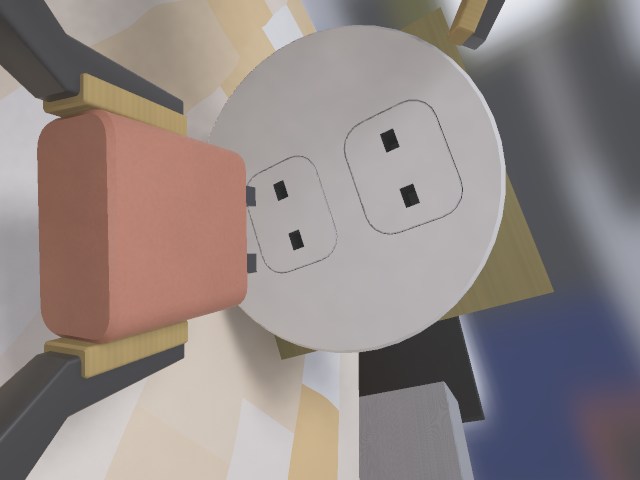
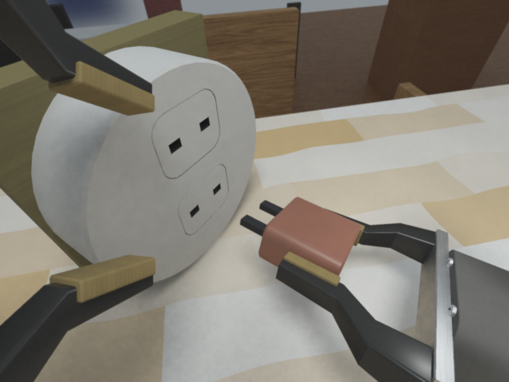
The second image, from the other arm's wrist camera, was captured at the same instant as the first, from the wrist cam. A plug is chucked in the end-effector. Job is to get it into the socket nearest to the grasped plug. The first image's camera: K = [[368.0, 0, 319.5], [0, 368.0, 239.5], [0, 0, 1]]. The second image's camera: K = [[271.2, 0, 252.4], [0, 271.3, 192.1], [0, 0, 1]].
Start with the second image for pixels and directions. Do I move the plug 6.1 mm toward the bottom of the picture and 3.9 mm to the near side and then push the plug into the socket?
Not yet. Turn the plug 19° counterclockwise, as seen from its tail end. Then make that move, and guide it straight in.
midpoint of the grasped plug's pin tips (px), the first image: (252, 229)
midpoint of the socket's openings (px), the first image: (288, 215)
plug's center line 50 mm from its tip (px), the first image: (113, 228)
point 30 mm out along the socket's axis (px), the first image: (246, 210)
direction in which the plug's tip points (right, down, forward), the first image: [0.43, -0.02, 0.90]
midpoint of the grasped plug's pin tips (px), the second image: (252, 211)
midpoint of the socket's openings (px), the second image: (206, 199)
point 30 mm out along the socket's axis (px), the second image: (245, 219)
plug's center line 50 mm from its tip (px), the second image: (330, 250)
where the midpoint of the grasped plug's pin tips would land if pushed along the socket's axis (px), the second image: (213, 192)
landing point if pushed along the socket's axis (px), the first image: (293, 231)
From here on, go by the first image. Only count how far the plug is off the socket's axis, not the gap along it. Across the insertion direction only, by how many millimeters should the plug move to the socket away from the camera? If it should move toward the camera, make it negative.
+3.1 mm
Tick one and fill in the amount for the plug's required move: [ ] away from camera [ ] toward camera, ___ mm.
Away from camera, 3.1 mm
